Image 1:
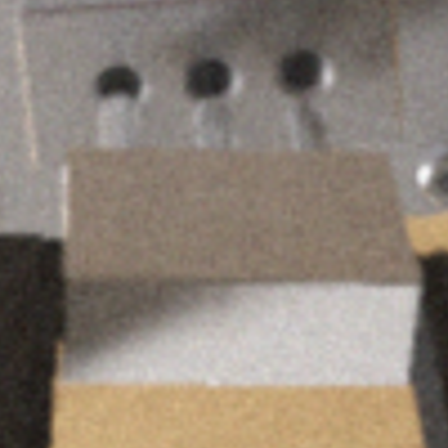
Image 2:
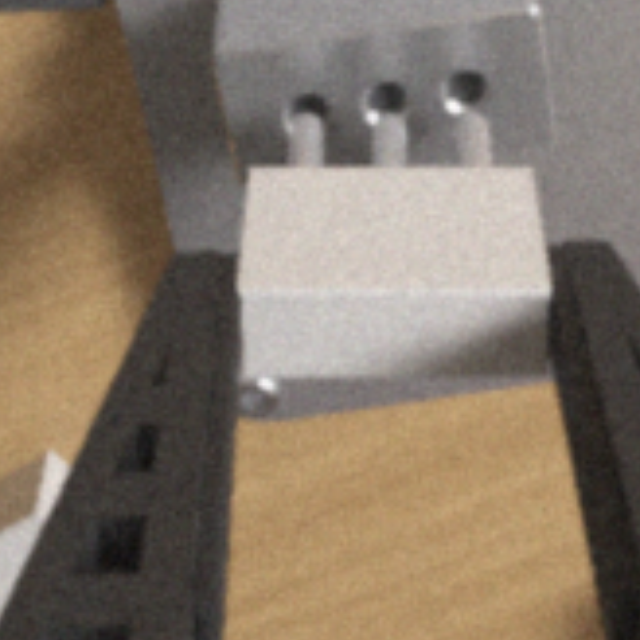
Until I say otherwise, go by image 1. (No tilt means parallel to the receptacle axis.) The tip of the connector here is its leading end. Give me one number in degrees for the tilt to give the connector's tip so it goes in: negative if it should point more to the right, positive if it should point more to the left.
-2°
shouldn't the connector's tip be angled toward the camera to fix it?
yes
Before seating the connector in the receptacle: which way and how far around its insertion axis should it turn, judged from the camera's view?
counterclockwise 8°
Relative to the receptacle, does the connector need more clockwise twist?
No.
